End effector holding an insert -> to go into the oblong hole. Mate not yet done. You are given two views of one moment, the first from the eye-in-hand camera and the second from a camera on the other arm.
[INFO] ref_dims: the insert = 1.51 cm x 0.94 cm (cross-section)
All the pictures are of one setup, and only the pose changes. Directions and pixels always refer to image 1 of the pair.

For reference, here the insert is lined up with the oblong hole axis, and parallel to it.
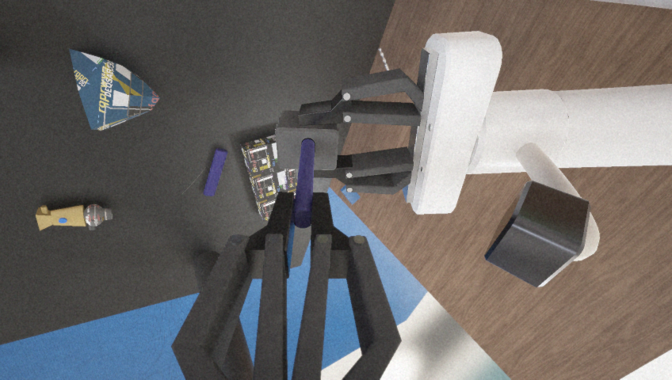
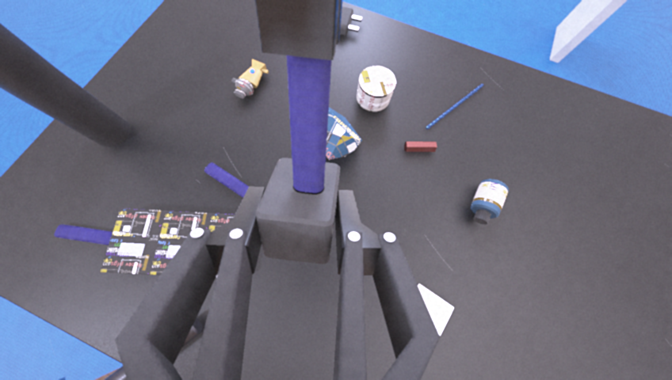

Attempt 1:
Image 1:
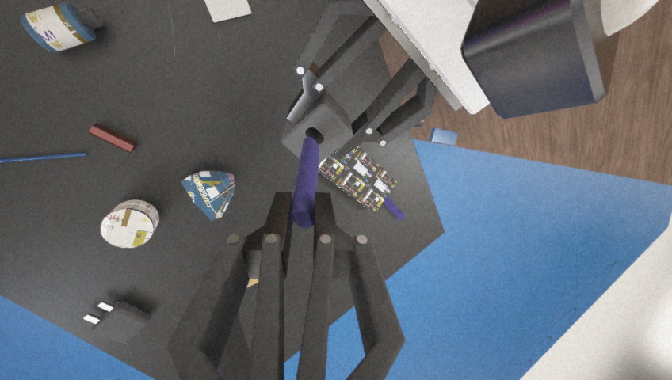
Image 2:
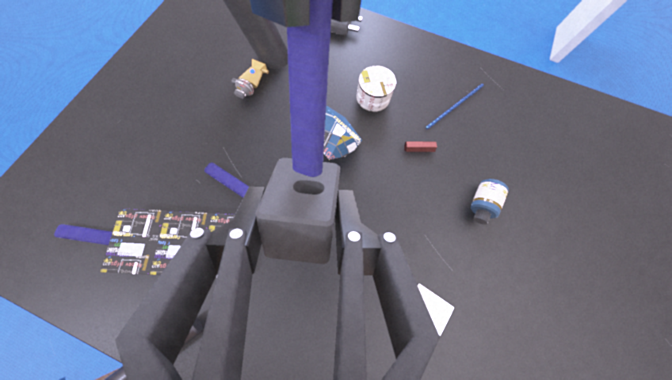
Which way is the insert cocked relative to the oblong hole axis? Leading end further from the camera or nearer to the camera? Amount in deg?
Nearer, 1°
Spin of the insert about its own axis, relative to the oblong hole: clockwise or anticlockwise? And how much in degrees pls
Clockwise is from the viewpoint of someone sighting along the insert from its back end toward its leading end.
Clockwise, 18°
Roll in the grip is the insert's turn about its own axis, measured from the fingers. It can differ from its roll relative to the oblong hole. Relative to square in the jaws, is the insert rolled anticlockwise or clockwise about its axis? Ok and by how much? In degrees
Anticlockwise, 27°
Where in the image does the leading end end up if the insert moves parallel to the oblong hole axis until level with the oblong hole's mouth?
[311, 140]
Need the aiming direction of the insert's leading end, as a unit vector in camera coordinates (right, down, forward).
[-0.01, -0.65, 0.76]
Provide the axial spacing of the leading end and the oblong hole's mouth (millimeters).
6.8 mm

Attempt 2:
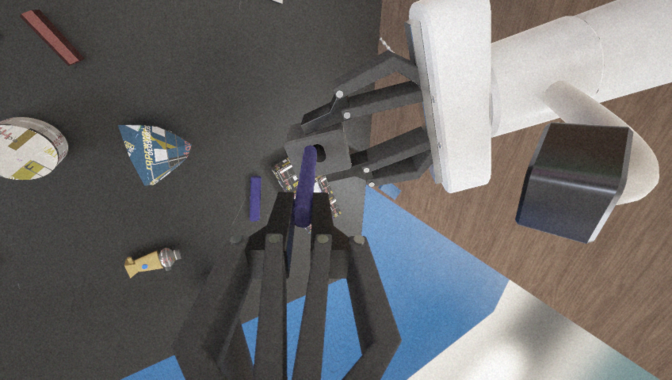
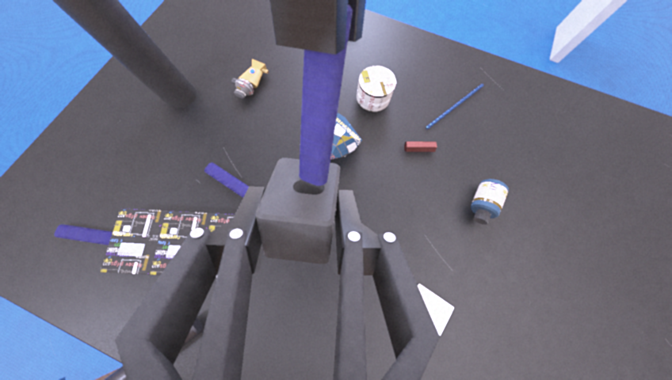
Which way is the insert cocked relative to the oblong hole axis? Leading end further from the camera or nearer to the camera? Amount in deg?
Further, 3°
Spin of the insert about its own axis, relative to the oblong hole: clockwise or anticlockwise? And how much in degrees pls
Clockwise, 17°
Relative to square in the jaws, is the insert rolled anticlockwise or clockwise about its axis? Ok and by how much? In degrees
0°
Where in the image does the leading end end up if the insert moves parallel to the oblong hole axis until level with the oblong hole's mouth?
[310, 153]
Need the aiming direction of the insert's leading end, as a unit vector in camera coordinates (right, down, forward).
[-0.03, -0.56, 0.83]
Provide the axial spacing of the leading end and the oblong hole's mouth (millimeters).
0.5 mm

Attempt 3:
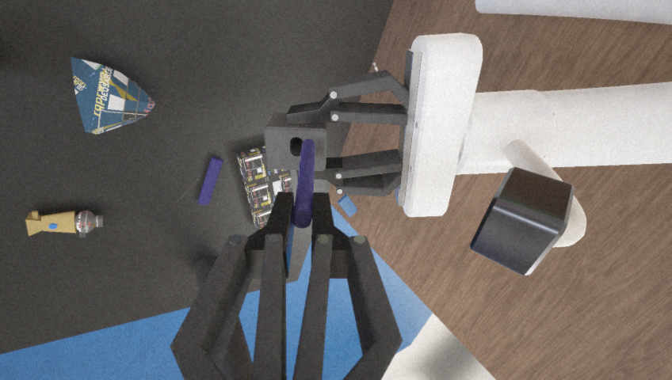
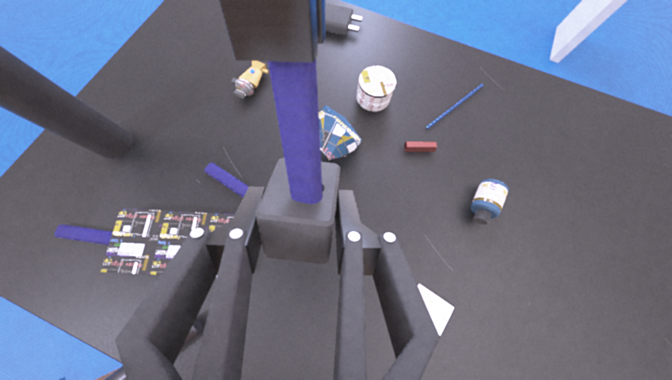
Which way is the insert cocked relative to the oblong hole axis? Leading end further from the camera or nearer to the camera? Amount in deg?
Nearer, 4°
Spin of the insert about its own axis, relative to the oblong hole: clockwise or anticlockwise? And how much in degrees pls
Clockwise, 9°
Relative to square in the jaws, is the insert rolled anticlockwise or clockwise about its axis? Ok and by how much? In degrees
Clockwise, 9°
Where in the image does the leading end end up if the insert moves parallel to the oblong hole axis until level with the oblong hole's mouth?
[308, 146]
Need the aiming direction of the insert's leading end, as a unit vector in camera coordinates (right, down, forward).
[-0.05, -0.63, 0.78]
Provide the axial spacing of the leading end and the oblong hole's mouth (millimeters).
1.4 mm
